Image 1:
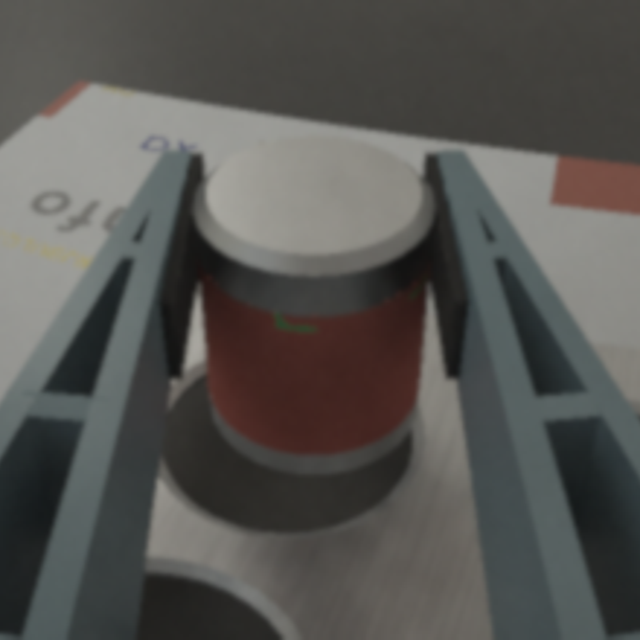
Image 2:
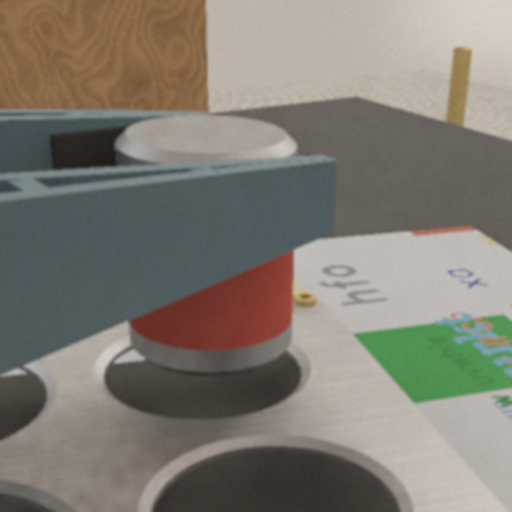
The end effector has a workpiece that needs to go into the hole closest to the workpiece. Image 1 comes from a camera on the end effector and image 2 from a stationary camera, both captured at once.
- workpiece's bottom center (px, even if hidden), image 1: (314, 404)
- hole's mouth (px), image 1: (287, 430)
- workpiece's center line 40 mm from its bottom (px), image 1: (314, 219)
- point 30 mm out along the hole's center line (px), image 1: (283, 306)
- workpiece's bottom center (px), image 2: (211, 343)
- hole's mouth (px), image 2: (203, 365)
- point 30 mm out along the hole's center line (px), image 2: (200, 239)
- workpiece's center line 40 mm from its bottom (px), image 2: (207, 160)
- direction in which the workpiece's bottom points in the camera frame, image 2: [-0.04, 0.86, 0.50]
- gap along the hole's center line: 0.0077 m
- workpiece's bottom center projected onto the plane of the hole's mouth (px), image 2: (212, 374)
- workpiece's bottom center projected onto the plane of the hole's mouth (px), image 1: (314, 433)

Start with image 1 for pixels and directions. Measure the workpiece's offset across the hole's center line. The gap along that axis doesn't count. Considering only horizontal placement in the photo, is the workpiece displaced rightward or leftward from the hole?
It's displaced rightward.

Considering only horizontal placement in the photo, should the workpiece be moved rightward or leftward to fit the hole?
It should be moved leftward.

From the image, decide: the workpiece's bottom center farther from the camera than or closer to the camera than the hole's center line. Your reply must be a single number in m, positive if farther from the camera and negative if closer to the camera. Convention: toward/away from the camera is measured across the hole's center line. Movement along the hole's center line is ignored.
-0.0009
